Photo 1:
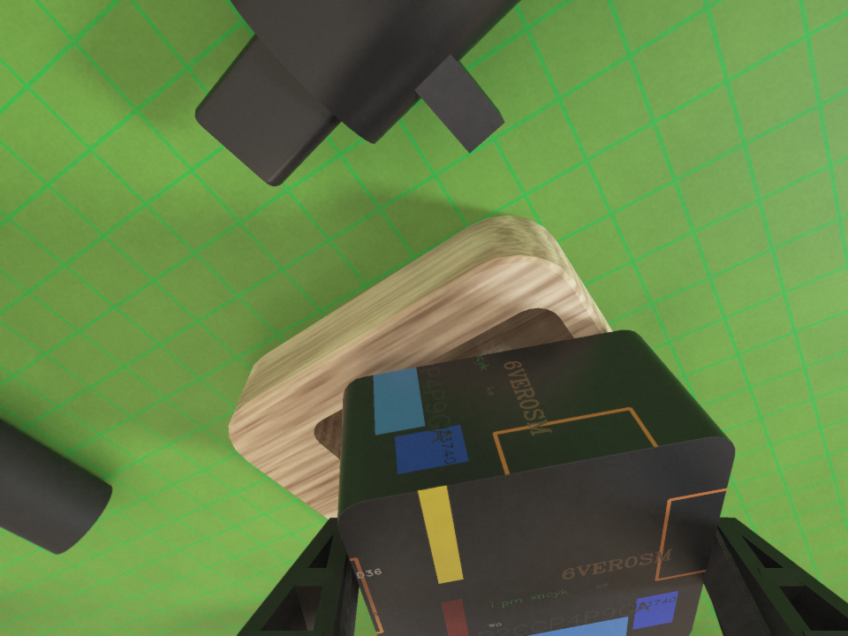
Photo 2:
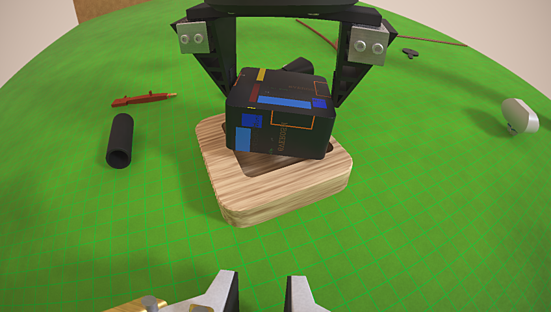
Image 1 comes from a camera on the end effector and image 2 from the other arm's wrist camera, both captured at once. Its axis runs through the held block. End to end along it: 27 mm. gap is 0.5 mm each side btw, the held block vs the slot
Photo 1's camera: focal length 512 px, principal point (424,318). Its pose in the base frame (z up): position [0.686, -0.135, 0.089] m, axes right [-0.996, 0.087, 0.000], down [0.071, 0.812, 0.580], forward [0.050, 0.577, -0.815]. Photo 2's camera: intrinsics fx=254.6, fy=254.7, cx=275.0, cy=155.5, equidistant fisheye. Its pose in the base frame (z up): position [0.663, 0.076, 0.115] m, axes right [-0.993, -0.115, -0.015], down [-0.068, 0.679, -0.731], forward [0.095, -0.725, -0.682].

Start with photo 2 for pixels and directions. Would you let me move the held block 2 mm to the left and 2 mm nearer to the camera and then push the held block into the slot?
Not yet. Tilt the held block's back end 7° to the left and 3° nearer to the camera, pivoting on its leading end. Twist it 27° anticlockwise, as seen from its back end. Then make that move, and push it straight in.
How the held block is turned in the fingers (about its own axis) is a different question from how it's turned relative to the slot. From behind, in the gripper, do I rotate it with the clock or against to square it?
with
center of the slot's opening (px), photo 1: (490,451)
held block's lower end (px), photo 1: (502,461)
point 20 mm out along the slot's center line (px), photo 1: (502,538)
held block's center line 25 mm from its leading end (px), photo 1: (538,578)
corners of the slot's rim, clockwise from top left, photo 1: (303,429), (546,298), (664,470), (453,551)
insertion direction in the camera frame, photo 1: [0.00, -0.58, 0.81]
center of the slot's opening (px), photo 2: (274,135)
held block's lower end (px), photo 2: (277,126)
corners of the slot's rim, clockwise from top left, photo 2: (219,122), (293,103), (336,149), (246,179)
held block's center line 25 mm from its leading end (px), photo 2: (282,90)
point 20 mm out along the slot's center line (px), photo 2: (273,107)
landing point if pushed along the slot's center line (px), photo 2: (277,133)
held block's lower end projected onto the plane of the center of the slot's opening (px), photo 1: (499,443)
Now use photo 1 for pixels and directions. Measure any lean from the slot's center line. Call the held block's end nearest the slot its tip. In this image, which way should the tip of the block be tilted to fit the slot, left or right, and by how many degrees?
Right, 7 degrees
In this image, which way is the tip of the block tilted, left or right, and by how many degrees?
Left, 7 degrees
